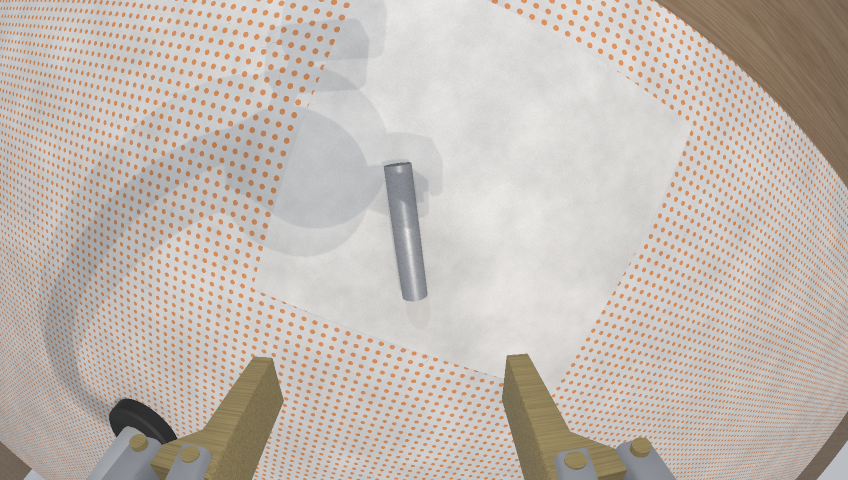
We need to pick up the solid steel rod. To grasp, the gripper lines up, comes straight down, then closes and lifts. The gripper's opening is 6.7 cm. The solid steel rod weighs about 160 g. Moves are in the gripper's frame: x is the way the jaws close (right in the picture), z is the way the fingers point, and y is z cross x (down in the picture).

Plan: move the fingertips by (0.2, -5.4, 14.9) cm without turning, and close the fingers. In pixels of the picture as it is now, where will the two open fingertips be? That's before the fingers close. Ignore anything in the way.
(350, 151) and (458, 148)

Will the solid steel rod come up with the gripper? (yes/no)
no

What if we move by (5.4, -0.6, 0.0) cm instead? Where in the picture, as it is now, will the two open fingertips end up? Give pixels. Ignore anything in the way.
(459, 364) and (662, 342)

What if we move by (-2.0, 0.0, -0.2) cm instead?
(219, 378) and (435, 386)
